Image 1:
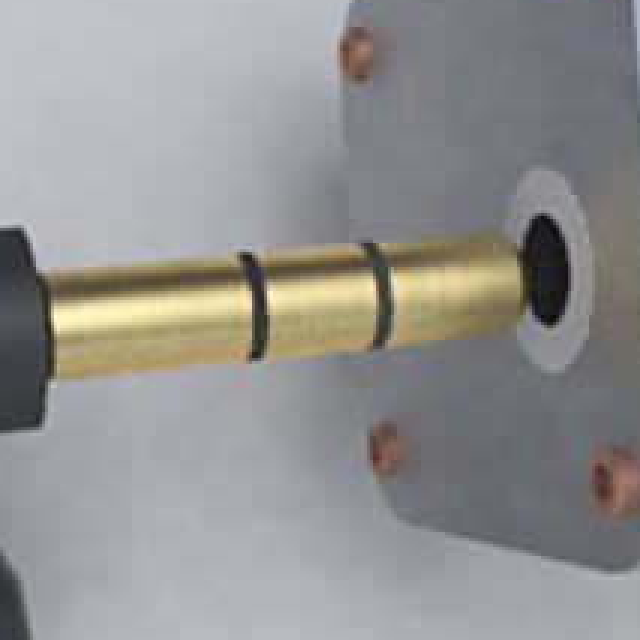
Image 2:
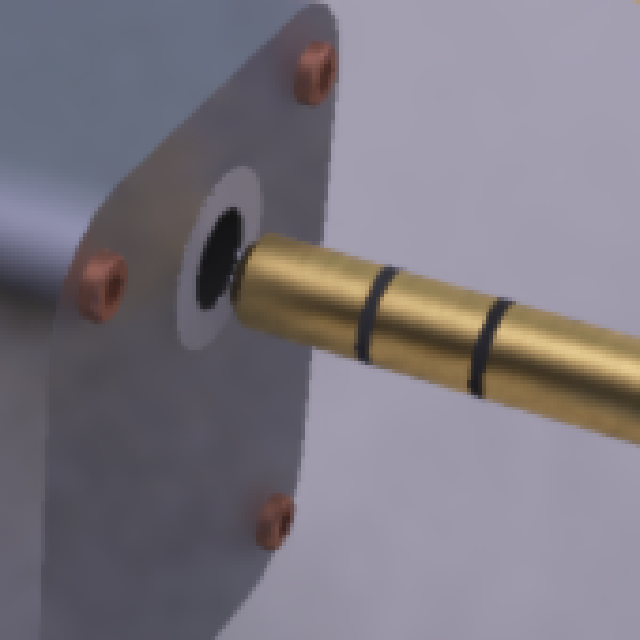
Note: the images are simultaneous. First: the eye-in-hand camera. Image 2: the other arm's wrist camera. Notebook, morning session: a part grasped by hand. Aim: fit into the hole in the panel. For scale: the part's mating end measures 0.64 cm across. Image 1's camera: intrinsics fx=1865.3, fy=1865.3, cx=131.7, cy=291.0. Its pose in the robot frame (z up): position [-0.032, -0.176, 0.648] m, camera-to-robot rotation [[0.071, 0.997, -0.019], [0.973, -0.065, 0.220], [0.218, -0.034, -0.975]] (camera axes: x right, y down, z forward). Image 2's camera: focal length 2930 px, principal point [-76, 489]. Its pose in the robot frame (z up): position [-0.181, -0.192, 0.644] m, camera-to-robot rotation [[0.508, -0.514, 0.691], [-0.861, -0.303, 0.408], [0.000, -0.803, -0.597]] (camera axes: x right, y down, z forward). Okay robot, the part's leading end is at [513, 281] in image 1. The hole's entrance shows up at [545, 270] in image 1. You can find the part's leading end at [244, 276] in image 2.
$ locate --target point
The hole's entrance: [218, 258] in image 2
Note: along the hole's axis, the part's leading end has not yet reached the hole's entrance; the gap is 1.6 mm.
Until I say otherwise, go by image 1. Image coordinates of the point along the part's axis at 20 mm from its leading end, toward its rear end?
[196, 311]

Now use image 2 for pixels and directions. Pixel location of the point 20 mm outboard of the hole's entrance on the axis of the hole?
[511, 346]

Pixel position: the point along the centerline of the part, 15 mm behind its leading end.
[464, 340]

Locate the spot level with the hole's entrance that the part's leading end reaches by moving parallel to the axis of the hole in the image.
[221, 269]

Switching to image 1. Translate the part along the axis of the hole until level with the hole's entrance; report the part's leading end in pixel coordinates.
[538, 279]

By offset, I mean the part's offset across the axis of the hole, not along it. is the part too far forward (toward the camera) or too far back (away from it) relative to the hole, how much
too far back, 1 mm

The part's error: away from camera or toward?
Away from the camera.

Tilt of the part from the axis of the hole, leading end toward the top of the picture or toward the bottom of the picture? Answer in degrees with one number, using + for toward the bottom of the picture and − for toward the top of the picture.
-1.4

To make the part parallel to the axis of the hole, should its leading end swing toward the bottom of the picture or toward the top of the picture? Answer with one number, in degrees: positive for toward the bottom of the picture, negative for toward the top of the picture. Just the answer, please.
+1.4
